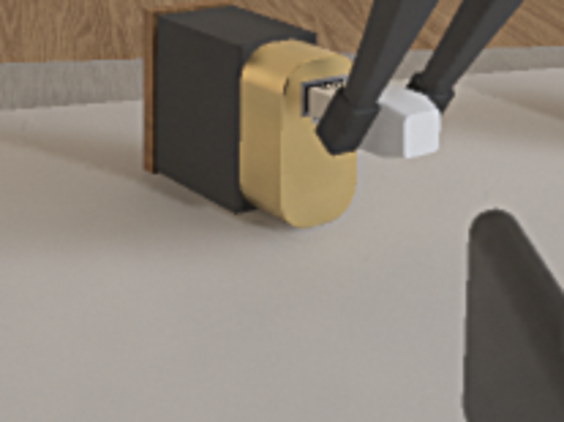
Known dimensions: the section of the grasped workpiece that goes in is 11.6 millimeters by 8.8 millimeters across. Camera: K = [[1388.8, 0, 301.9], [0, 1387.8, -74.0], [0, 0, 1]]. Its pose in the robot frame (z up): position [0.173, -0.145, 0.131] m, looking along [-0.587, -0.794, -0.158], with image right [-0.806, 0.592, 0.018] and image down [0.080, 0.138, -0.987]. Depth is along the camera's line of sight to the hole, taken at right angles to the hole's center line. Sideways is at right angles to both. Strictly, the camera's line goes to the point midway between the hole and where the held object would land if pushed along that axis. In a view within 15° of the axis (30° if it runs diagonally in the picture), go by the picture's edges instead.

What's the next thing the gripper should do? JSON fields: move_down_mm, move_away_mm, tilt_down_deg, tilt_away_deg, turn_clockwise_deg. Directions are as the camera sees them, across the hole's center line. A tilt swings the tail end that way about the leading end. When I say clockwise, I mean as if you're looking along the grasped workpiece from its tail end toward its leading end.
{"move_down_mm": -0.1, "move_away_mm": 0.0, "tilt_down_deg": 0, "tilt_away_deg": 0, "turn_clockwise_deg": 0}
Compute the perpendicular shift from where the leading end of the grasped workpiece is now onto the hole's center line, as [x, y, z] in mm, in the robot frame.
[0.0, 0.0, 0.1]
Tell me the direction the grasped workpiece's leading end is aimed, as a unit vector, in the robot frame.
[0.00, -1.00, 0.00]
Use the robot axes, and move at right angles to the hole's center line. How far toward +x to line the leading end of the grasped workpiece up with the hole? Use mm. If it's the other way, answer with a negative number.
0.0
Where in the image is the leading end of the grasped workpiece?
[327, 97]
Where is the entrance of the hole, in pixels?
[324, 95]
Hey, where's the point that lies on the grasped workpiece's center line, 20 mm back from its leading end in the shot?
[379, 117]
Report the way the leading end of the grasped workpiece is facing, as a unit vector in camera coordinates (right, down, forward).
[-0.59, -0.14, 0.79]
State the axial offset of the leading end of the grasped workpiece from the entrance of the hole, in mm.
1.5
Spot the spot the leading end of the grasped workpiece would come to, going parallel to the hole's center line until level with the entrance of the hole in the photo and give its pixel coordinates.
[324, 96]
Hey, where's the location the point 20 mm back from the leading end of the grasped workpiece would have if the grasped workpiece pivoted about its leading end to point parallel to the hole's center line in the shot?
[379, 117]
